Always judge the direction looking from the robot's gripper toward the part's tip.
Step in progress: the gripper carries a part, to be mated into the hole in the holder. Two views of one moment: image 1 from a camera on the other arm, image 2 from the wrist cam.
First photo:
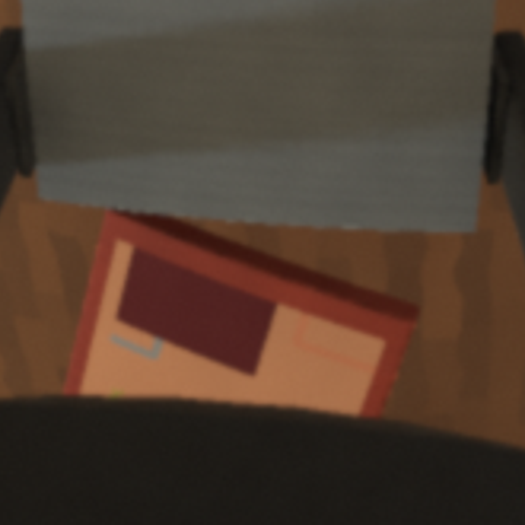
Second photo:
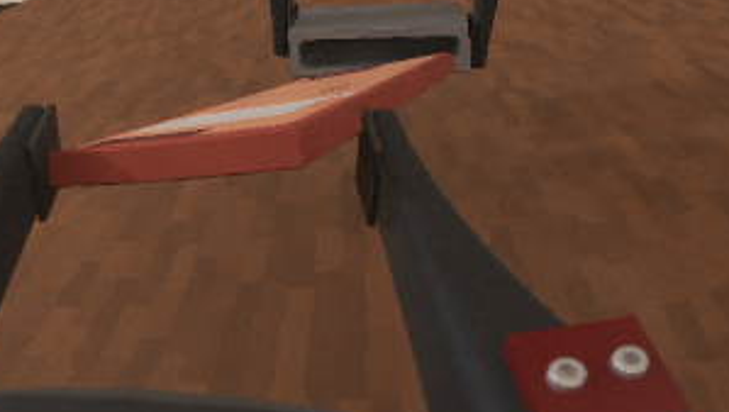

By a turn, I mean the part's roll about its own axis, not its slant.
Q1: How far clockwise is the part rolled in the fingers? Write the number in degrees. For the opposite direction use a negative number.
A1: -12

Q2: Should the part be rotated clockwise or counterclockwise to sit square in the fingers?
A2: clockwise
